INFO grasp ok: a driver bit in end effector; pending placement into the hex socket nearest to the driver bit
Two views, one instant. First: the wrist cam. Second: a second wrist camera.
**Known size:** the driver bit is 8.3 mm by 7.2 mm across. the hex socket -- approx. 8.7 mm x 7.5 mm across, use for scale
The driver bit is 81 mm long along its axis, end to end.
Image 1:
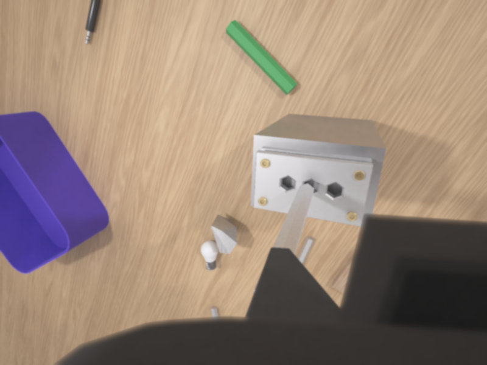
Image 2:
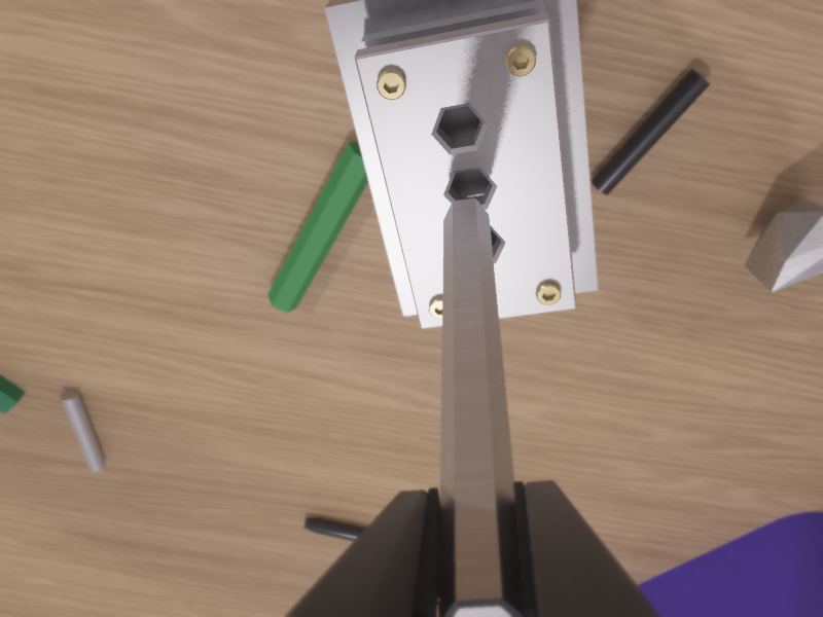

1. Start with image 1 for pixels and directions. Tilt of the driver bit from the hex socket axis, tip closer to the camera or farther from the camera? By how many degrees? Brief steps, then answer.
Tip at (306, 190)
50 mm back along its center line: (287, 241)
If it were straight, that would be at (288, 238)
The difference has a component of 2.1 px farther from the camera
At about 2.4 px/mm, that's 2.1 / 2.4 = 0.9 mm
Its tail end leans asin(0.9 / 50) = 1° that way, so its tip points closer to the camera
=> closer, 1 degree
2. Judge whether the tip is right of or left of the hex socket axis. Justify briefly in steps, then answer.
Tip at (306, 190), hex socket at (310, 187)
Gap along the axis ≈ 7.8 mm
Pushed straight in, it lands at (308, 185)
Its miss has a component of 2.6 px left
Scale that way ≈ 1.93 px/mm
Offset = 2.6 / 1.93 = 1.3 mm
=> left
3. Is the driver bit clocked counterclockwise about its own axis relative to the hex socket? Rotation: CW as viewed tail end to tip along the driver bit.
no
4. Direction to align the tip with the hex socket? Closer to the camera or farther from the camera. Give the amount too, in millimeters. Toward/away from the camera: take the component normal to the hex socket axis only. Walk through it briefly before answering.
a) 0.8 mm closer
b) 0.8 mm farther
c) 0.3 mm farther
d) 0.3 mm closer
Image 1: tip at (306, 190), hex socket at (310, 187)
Image 2: tip at (466, 215), hex socket at (470, 190)
Let g be the gap along the axis, d the offset away from image 1's camera, and s the offset to the right in image 1
s ≈ -1.3 mm
In image 1 it looks 2.1 mm out along the axis: 0.36 g + 0.93 d + 0.01 s = 2.1
In image 2 it looks 4.5 mm out along the axis: 0.43 g + 0.06 d - 0.9 s = 4.5
Solving: g = 7.9 mm, d = -0.8 mm
=> b
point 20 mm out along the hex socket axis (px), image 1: (305, 201)
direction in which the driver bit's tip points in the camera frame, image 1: [0.32, -0.34, 0.88]
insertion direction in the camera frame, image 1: [0.32, -0.32, 0.89]
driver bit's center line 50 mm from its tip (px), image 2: (473, 399)
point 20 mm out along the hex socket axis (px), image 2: (470, 242)
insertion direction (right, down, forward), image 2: [0.06, -0.57, 0.82]
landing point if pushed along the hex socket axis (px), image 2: (466, 196)
